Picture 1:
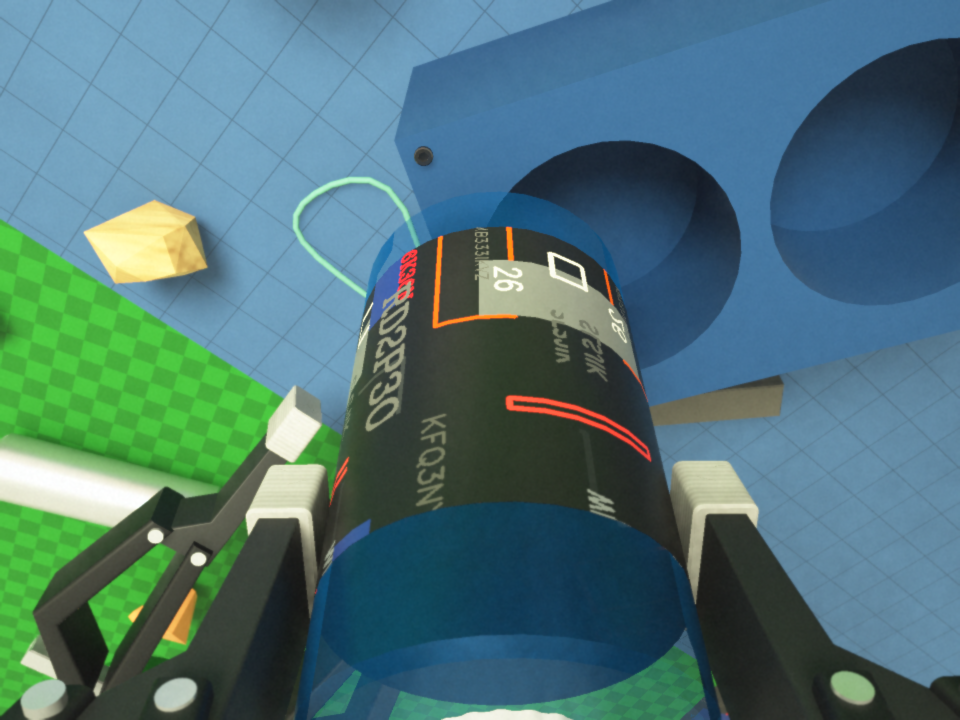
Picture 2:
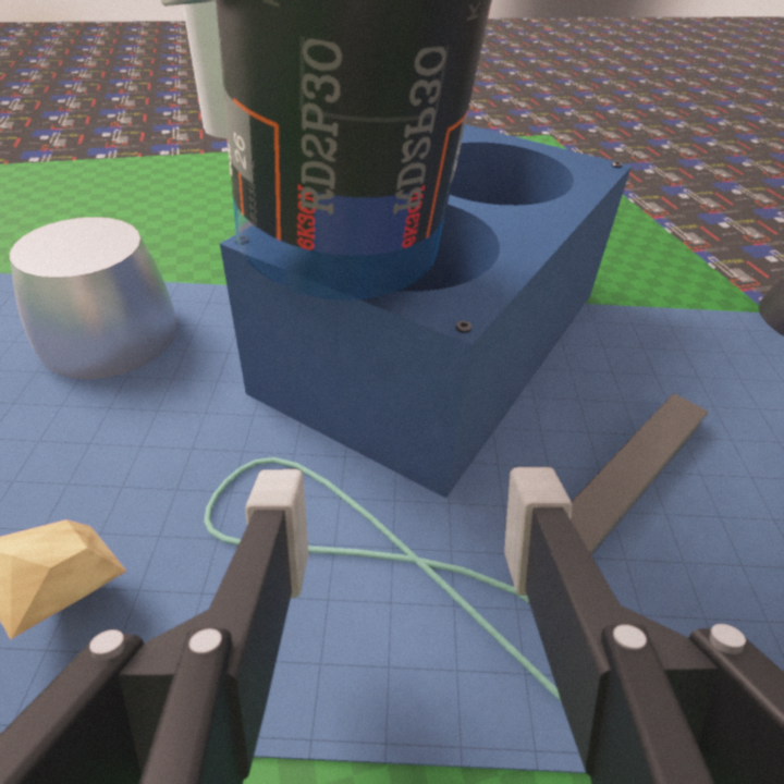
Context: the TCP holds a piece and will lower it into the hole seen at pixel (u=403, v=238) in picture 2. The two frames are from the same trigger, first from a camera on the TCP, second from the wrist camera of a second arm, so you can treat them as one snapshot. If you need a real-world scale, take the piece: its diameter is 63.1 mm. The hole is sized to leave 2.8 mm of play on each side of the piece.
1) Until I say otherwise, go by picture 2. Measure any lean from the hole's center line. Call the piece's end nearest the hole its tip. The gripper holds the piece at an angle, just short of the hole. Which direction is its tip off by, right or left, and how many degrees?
Left, 4.8 degrees
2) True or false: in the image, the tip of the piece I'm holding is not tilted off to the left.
False
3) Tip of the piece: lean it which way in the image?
Right
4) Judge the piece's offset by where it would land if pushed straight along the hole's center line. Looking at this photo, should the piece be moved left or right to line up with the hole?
It should be moved right.
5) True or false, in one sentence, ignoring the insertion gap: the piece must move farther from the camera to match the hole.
True, it must move farther from the camera.
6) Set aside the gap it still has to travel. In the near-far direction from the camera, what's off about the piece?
It's too near the camera.
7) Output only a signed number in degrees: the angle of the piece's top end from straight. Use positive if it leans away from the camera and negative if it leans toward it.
-6.0
